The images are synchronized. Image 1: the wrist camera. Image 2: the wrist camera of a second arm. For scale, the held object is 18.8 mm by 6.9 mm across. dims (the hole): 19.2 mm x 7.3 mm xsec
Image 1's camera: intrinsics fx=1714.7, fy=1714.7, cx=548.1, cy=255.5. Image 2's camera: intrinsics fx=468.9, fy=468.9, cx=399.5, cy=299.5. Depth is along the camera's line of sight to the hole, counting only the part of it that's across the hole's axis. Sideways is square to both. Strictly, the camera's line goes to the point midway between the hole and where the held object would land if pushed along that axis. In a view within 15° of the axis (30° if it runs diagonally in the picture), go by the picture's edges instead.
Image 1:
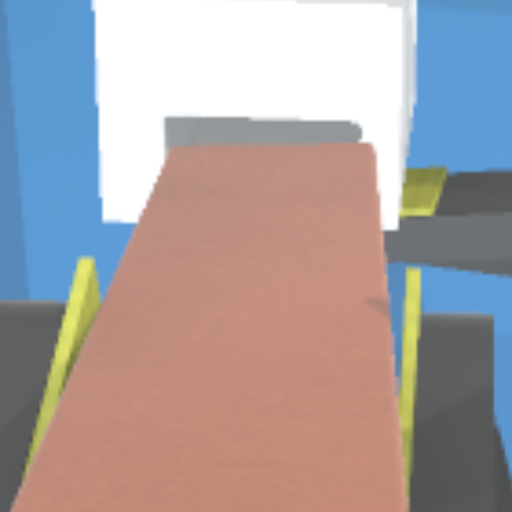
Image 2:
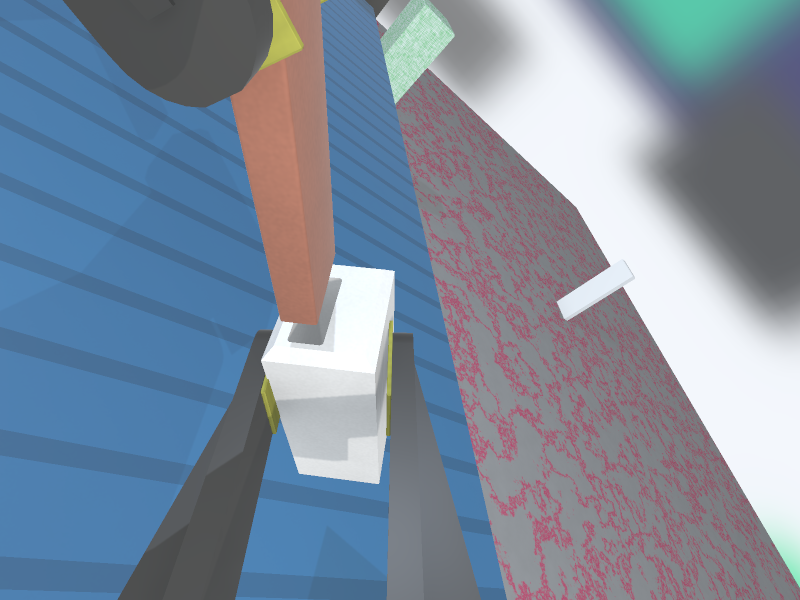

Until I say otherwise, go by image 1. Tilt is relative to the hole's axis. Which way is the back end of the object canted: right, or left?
It's canted right.

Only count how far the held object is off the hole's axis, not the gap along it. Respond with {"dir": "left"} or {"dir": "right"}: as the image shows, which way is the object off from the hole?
{"dir": "right"}

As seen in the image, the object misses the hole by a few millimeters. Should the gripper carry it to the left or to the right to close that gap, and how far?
To the left, 1.9 mm

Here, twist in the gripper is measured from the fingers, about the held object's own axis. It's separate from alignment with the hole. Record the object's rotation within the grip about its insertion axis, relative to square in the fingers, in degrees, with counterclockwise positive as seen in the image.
+2°

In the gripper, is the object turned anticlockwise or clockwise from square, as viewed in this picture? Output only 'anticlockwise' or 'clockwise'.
anticlockwise

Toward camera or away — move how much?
0.9 mm away from the camera.

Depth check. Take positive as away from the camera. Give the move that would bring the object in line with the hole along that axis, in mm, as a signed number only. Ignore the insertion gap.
+0.9

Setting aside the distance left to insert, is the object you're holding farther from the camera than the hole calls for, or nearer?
Nearer

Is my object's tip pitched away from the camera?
Yes.

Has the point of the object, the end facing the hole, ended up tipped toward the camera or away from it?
Away from it

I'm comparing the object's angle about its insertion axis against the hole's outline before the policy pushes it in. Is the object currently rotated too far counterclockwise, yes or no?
Yes.

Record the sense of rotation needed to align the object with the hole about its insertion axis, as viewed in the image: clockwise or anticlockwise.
clockwise
